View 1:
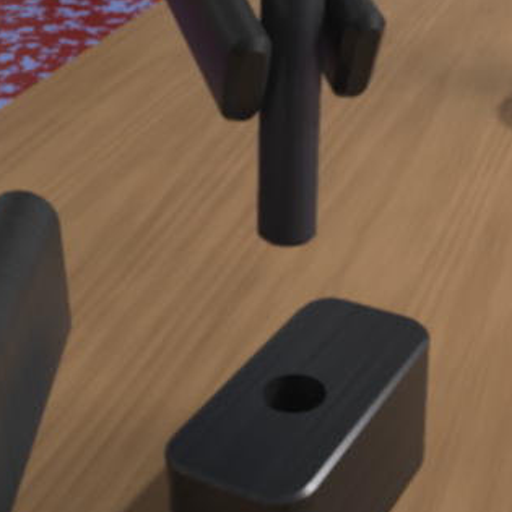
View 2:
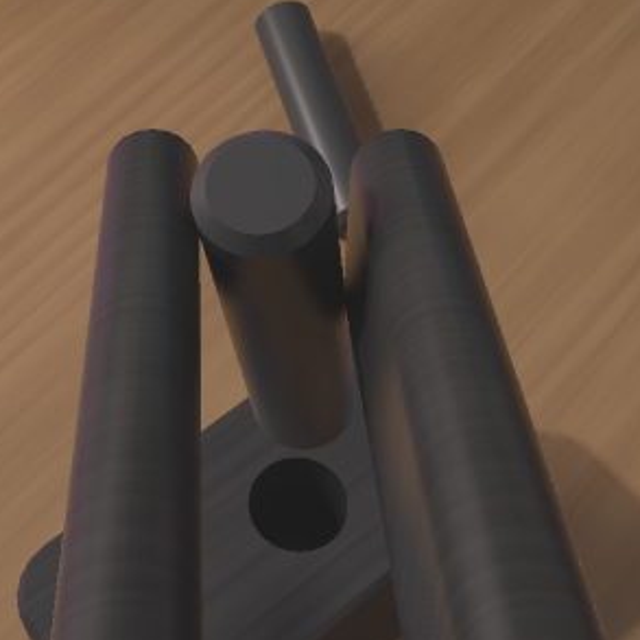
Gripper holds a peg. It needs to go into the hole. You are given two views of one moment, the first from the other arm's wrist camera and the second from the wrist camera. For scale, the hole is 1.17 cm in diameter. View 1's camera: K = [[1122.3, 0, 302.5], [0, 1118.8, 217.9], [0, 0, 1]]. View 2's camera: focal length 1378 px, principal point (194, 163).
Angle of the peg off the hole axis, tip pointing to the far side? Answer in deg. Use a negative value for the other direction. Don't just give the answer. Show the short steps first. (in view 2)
If it were straight, the peg would be seen about 27° from end-on
It's seen about 19° from end-on
Its tail end leans 27 - 19 = 8° to the near side, so its tip points to the far side
Answer: 8
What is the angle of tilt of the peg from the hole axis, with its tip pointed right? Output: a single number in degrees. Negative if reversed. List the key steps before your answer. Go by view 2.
Tip at (304, 403)
30 mm back along its center line: (279, 278)
If it were straight, that would be at (314, 235)
The difference has a component of 32.4 px left
At about 12.52 px/mm, that's 32.4 / 12.52 = 2.6 mm
Its tail end leans asin(2.6 / 30) = 5° that way, so its tip points right
Answer: 5
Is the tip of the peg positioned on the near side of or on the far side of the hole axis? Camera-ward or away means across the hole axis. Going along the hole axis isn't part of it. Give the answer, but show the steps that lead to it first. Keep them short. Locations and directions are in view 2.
View 2: tip at (304, 403), hole at (298, 503)
View 1: tip at (286, 239), hole at (294, 393)
Let g be the gap along the axis, d the offset away from view 2's camera, and s the offset to the right in view 2
s ≈ 0.0 mm
In view 2 it looks 9.6 mm out along the axis: 0.38 g + 0.92 d = 9.6
In view 1 it looks 25.8 mm out along the axis: 0.8 g - 0.58 d - 0.17 s = 25.8
Solving: g = 30.6 mm, d = -2.2 mm
Answer: near side
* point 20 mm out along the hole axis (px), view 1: (292, 299)
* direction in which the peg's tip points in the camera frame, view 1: [-0.03, 0.94, 0.33]
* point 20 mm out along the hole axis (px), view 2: (302, 429)
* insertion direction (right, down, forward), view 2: [0.04, 0.59, 0.80]
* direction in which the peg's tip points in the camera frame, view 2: [0.14, 0.48, 0.87]
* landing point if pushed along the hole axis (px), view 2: (297, 522)
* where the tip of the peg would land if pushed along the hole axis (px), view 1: (290, 386)
